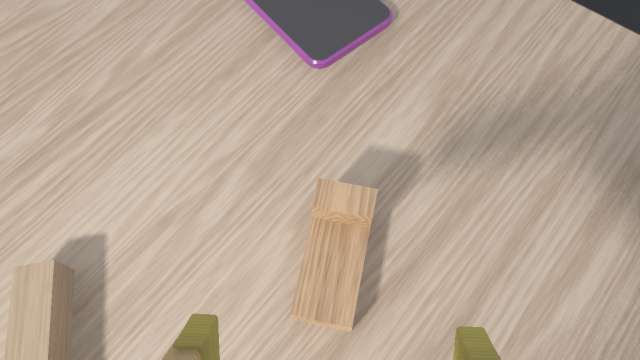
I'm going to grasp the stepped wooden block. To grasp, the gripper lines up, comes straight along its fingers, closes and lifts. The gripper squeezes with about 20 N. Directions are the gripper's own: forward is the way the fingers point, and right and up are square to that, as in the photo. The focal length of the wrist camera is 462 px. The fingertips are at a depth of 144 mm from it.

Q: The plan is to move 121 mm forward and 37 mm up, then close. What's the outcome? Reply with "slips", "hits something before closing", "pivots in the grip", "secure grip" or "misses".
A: misses
